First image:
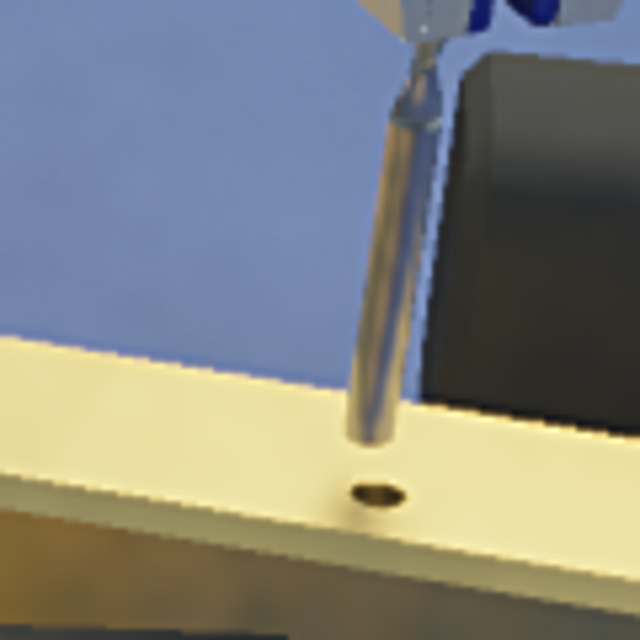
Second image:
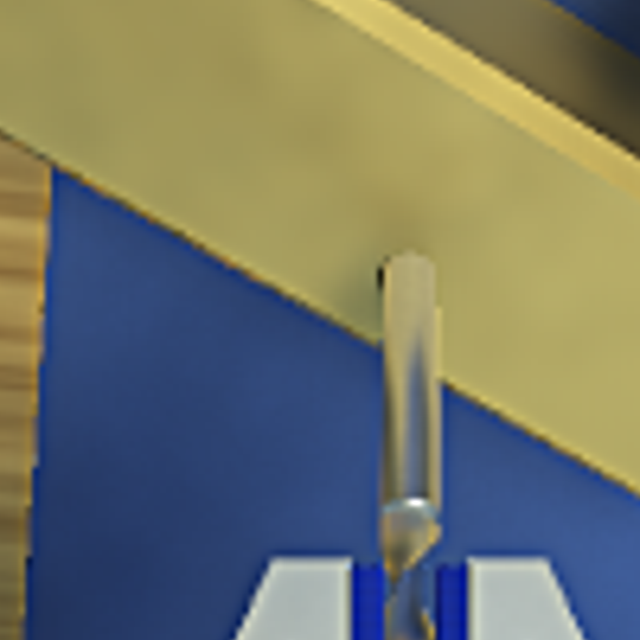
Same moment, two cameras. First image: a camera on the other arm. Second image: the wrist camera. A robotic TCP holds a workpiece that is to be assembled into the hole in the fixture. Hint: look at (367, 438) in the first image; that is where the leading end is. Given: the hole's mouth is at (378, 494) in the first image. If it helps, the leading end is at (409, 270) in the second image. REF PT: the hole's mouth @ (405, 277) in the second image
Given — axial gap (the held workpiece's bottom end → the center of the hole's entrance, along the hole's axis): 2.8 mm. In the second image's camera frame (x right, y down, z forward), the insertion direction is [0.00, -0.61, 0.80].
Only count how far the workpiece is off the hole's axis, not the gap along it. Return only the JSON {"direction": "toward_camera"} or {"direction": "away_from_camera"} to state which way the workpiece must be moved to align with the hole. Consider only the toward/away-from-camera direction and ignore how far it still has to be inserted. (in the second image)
{"direction": "away_from_camera"}
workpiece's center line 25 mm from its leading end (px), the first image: (419, 89)
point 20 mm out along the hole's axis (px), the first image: (417, 218)
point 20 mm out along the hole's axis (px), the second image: (405, 481)
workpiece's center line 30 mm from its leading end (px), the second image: (409, 608)
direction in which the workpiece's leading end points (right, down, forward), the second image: [0.00, -0.62, 0.78]
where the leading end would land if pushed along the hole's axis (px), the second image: (409, 244)
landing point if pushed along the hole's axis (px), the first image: (362, 475)
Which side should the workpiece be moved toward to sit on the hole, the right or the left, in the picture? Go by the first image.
right
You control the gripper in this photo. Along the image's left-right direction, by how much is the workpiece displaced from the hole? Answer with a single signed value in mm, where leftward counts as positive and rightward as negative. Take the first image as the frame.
+1.3 mm
